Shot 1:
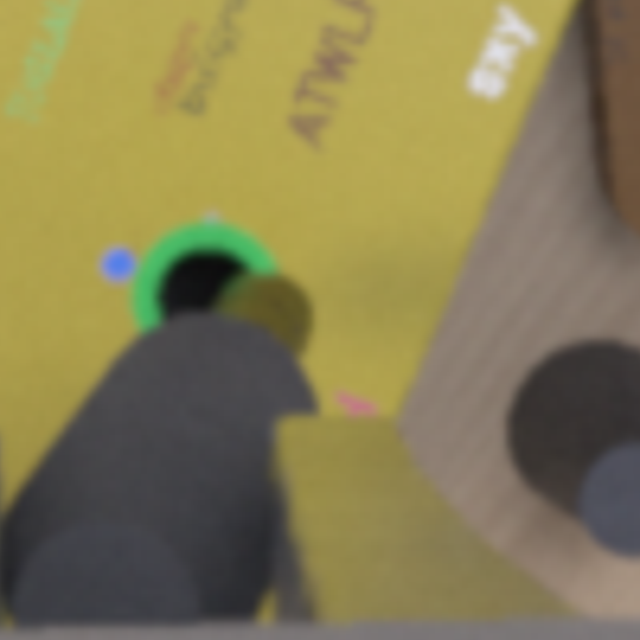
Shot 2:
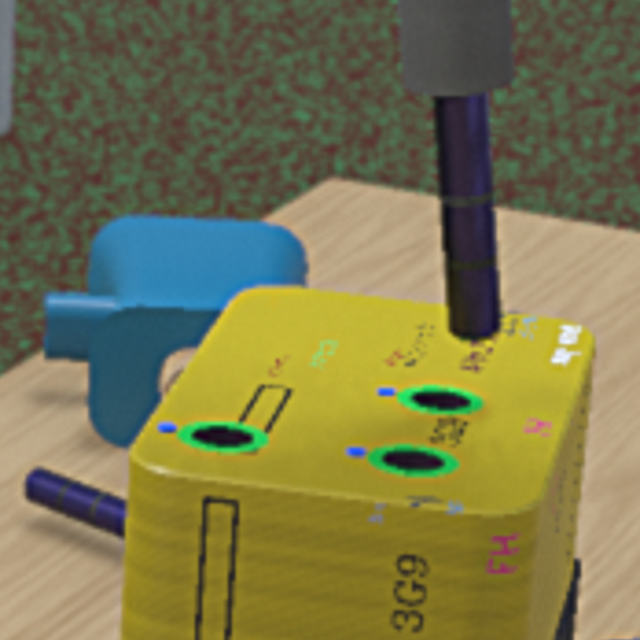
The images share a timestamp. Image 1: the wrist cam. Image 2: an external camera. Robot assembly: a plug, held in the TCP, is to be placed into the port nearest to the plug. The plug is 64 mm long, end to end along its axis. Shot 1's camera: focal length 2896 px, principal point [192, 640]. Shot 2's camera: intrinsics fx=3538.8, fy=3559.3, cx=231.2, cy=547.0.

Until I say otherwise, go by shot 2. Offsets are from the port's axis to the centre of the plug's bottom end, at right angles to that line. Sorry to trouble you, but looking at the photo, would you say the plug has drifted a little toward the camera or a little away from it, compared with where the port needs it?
away
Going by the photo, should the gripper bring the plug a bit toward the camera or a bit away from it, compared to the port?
A bit toward the camera, 1.3 mm.
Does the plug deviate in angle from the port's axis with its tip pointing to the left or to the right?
Right
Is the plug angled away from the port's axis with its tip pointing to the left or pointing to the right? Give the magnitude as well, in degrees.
8 degrees right
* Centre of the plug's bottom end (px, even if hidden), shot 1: [266, 316]
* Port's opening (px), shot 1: [207, 297]
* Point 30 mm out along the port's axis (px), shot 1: [219, 408]
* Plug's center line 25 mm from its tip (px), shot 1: [218, 406]
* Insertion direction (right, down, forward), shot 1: [-0.02, -0.32, 0.95]
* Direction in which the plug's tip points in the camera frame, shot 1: [0.13, -0.30, 0.94]
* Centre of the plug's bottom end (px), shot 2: [475, 336]
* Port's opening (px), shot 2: [440, 400]
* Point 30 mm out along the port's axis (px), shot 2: [462, 146]
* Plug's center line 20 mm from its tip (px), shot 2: [464, 167]
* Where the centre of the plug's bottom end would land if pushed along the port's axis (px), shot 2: [470, 399]
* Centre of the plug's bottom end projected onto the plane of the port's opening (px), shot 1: [262, 292]
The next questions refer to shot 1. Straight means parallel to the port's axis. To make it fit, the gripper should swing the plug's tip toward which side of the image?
Left
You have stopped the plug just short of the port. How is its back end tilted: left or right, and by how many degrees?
Left, 9°
